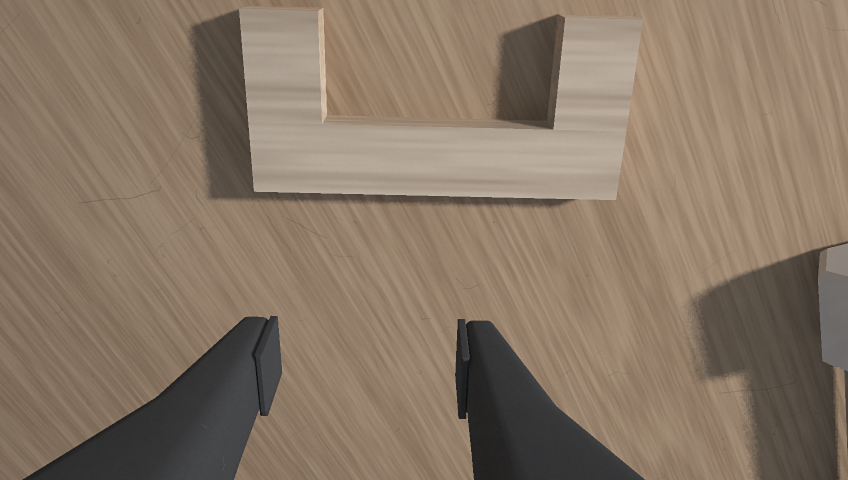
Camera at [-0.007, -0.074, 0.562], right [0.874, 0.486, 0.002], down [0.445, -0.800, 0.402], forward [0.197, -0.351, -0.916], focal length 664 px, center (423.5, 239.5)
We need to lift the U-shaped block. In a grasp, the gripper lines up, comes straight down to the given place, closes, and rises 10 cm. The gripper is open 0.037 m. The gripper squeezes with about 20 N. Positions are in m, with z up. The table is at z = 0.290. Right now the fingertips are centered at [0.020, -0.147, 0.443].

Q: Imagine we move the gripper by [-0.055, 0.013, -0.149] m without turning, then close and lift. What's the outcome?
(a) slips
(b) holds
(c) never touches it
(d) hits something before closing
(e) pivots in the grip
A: b

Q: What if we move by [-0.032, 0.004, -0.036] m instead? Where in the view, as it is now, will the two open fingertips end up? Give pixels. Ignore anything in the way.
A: [198, 200] and [348, 202]

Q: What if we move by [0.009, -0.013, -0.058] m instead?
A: [327, 282] and [451, 284]
